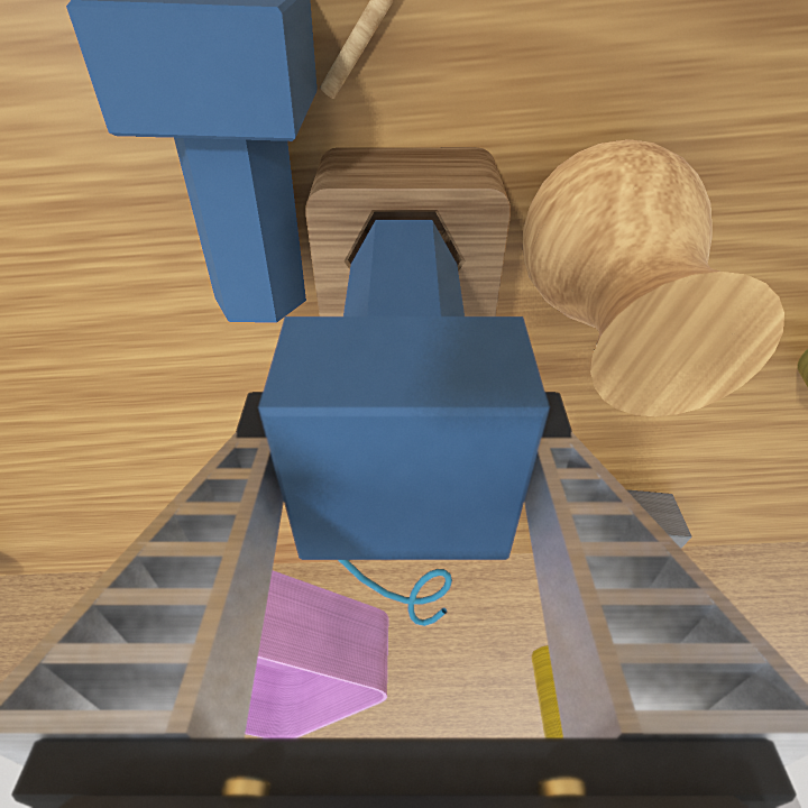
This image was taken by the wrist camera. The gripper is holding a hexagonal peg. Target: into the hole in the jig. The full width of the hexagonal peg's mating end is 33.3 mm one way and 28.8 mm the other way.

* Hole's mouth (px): (404, 261)
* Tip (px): (403, 264)
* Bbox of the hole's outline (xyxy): [350, 213, 458, 303]
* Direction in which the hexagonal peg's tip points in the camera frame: [0.00, -0.69, 0.72]
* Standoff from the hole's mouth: 4 mm
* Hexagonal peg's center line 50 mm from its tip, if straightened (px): (404, 366)
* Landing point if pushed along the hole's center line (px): (403, 258)
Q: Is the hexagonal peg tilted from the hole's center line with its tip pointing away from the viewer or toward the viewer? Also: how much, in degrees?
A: 0°
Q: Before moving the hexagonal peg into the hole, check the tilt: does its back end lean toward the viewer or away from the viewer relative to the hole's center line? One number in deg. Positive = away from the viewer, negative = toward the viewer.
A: 0
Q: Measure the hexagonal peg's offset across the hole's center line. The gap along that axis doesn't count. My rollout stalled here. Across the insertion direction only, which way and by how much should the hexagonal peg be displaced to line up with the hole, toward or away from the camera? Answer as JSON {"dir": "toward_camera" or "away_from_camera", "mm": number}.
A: {"dir": "away_from_camera", "mm": 1}
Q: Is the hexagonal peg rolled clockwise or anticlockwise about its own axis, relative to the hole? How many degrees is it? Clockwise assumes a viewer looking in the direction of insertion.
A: 0°
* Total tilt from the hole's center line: 0°
